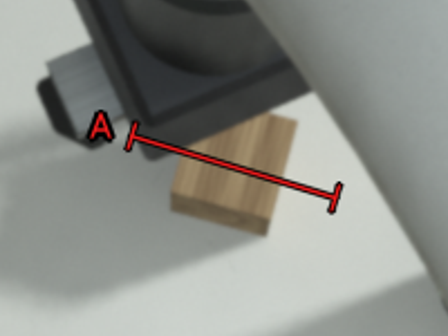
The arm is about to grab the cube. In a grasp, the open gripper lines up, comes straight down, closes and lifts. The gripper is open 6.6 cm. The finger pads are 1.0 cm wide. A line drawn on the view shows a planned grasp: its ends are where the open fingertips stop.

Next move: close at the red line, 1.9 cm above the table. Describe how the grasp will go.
It's held firmly, and lifts cleanly.
